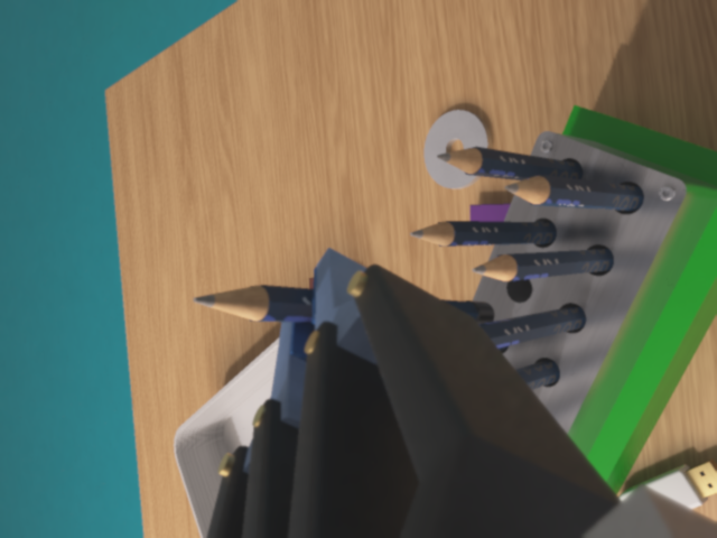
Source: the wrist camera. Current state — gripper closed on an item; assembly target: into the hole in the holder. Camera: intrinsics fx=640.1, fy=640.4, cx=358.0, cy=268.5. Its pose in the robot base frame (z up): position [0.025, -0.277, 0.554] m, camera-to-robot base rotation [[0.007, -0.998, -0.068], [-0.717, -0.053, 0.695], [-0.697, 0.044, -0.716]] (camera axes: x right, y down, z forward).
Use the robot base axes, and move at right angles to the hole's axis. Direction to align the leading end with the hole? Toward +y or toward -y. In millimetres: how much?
+y, 11.1 mm
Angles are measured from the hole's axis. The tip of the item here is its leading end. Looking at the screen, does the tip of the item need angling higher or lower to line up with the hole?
Higher
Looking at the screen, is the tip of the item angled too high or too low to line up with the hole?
Too low
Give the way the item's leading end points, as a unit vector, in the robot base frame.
[-0.13, 0.07, -0.99]
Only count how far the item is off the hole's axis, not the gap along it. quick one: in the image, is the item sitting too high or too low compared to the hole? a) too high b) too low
b
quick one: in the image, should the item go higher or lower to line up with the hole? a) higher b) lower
a
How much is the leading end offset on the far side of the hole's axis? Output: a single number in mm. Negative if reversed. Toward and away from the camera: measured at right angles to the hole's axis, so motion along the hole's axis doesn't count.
-9.6
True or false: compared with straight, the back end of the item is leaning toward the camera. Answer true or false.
true
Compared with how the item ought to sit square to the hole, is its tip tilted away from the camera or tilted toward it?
Away from the camera
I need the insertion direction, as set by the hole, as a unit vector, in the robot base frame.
[0.00, 0.00, -1.00]
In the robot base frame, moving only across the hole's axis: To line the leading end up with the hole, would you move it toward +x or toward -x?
+x
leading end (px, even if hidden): (484, 315)
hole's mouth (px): (519, 288)
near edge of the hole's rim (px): (532, 286)
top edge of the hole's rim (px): (516, 274)
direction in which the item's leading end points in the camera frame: [0.64, 0.08, 0.76]
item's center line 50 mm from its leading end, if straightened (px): (386, 331)
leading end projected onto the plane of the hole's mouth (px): (544, 304)
